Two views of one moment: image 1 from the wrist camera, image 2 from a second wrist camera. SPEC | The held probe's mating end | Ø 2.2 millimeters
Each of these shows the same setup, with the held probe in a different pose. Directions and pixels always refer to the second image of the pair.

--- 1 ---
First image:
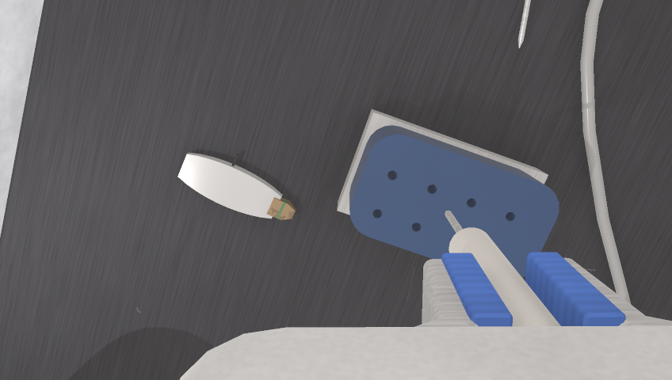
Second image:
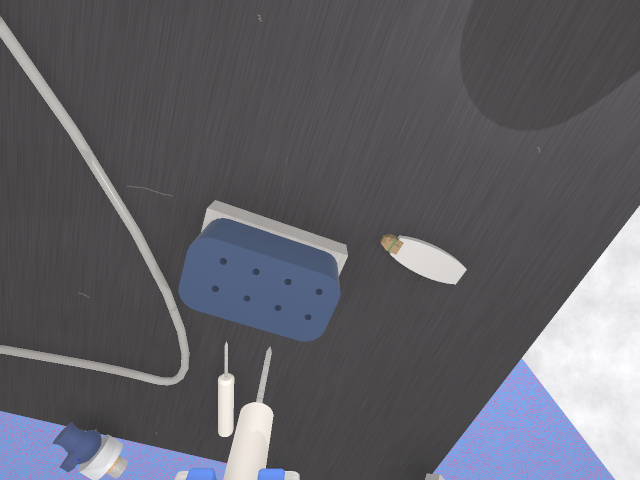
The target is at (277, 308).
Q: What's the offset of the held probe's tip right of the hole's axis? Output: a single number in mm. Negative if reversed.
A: 0.0
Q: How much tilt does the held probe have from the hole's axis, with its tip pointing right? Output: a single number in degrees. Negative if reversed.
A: 0
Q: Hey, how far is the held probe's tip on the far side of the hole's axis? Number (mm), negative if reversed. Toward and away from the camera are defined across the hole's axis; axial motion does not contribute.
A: 0.0
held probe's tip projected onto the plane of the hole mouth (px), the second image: (277, 308)
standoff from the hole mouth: 28.3 mm

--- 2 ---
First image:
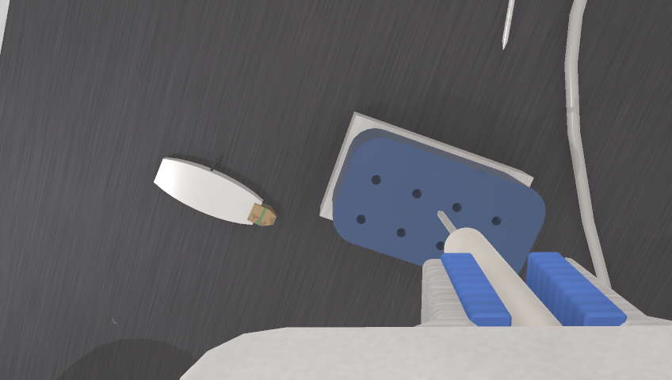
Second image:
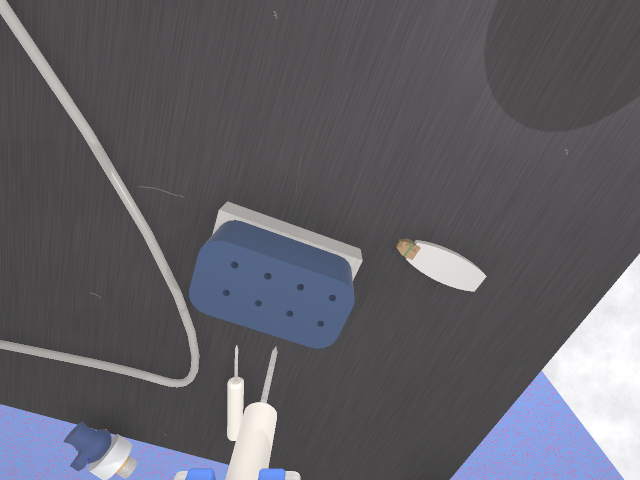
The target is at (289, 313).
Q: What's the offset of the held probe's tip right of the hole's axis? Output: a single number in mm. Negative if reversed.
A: -3.0
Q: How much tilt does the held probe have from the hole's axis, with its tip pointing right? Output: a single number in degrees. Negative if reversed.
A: 0
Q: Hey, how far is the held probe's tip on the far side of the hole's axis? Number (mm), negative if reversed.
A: 0.9
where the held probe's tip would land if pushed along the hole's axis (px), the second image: (283, 313)
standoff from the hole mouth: 23.3 mm

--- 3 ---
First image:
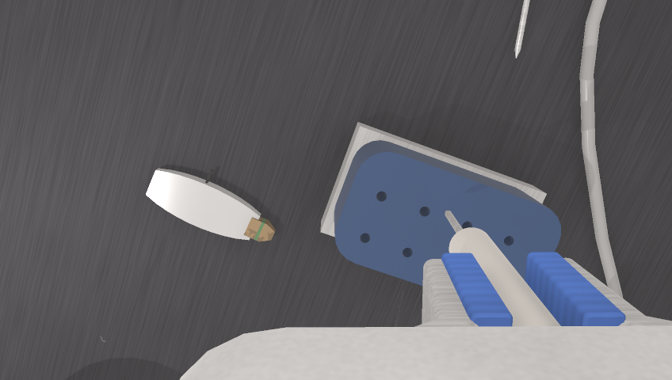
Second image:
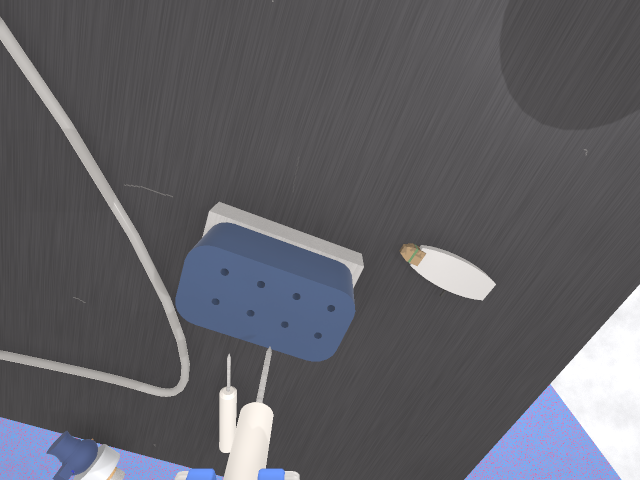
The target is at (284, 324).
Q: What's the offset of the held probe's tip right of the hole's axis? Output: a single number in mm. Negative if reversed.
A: -4.0
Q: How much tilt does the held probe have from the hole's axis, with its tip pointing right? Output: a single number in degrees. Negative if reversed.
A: -2
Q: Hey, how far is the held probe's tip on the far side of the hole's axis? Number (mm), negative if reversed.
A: 4.3
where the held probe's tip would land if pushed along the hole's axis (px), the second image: (274, 330)
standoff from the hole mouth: 10.8 mm

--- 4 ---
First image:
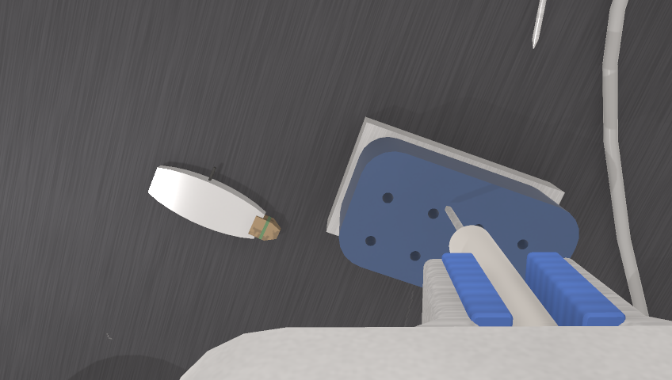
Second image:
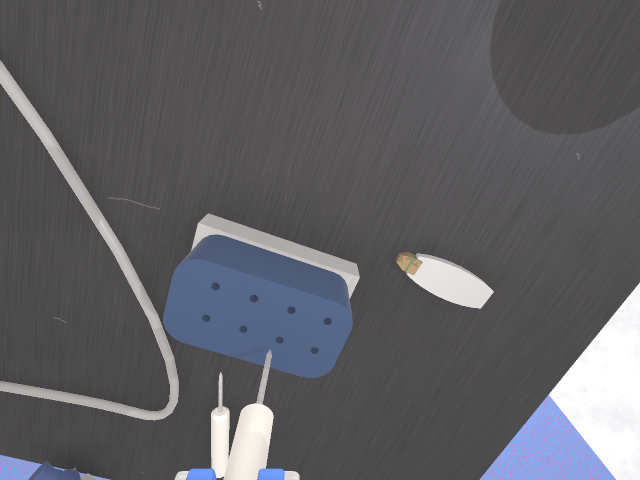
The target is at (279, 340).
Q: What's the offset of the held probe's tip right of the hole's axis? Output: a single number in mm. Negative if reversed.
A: -3.0
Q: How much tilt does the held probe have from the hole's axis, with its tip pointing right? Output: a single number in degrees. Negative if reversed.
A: 0
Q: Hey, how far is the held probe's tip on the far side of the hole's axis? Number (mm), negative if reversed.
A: 3.9
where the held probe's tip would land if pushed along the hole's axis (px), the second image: (271, 346)
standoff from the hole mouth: 2.2 mm

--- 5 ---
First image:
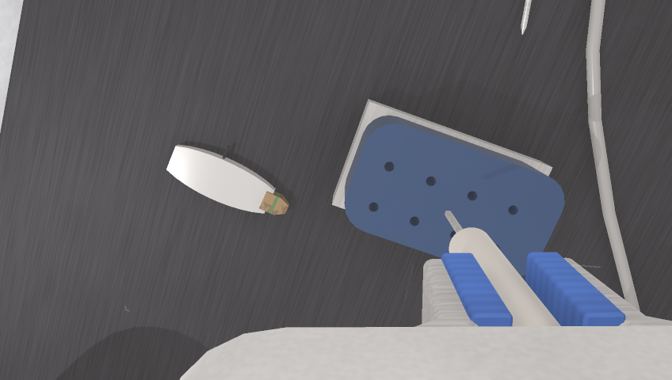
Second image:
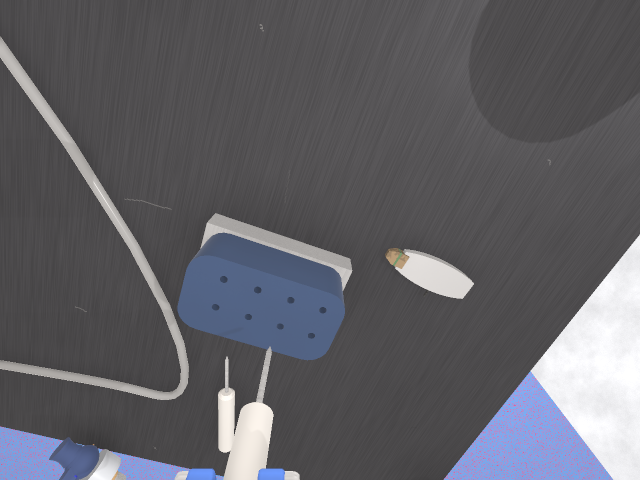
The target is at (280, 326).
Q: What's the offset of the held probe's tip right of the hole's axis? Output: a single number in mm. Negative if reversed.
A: -2.8
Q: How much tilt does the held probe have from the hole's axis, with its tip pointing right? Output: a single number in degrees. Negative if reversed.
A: 0
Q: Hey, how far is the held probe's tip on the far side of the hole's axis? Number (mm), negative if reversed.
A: -4.6
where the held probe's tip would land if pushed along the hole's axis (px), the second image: (275, 317)
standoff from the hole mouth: 20.1 mm
